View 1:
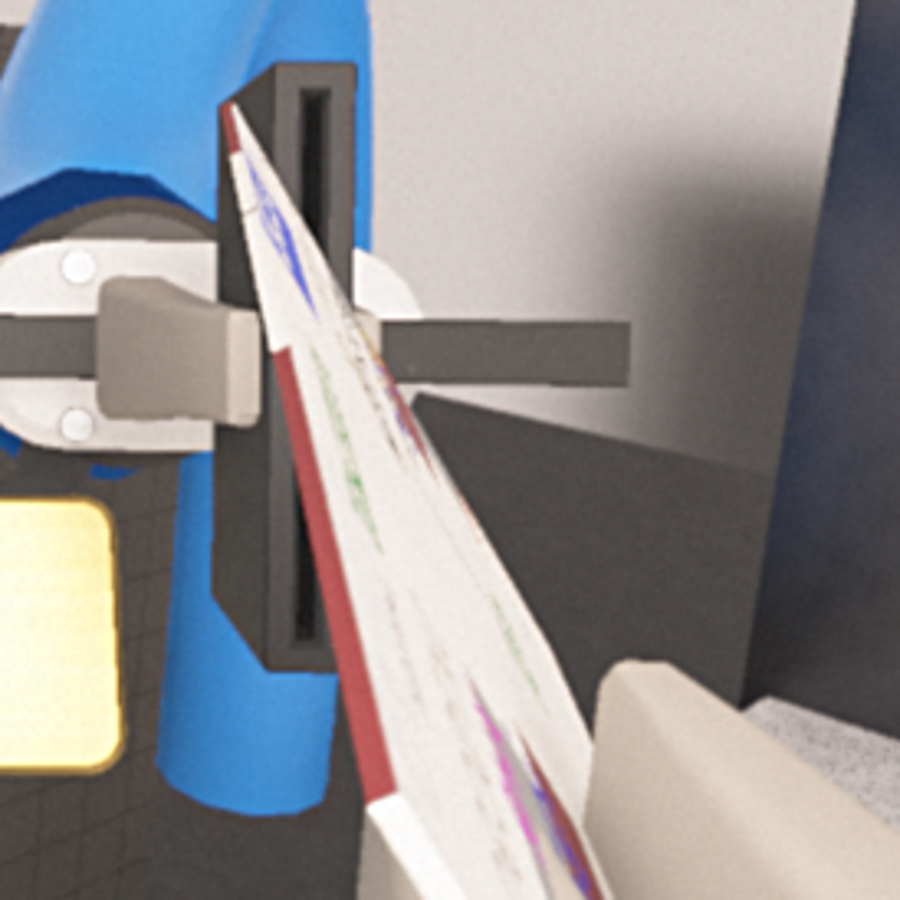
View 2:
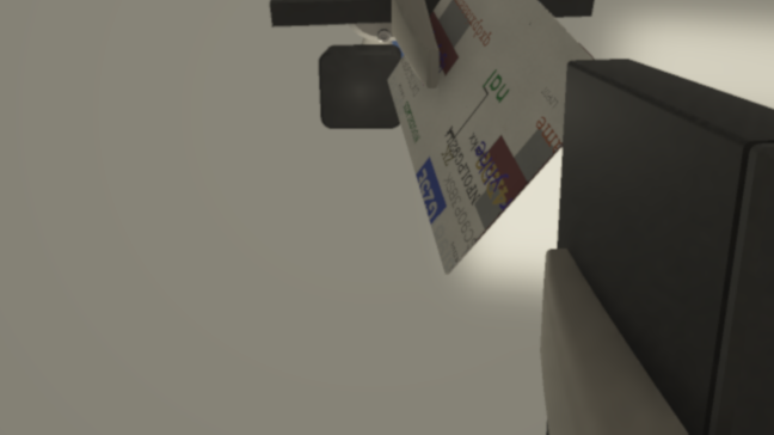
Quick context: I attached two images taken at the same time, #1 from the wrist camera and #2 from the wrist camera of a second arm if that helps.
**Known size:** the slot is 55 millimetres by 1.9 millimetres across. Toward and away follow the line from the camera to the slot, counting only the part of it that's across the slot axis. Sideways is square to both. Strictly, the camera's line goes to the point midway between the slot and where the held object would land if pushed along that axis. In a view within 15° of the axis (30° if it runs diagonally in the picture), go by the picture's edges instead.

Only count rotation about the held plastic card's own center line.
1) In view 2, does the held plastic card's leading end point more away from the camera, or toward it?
Toward
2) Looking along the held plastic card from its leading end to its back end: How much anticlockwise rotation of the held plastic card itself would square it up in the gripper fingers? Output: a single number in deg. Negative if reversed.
+32
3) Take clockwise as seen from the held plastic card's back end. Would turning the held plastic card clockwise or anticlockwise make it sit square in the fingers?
Clockwise
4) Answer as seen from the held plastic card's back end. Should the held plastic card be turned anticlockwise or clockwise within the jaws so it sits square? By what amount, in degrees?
32 deg clockwise
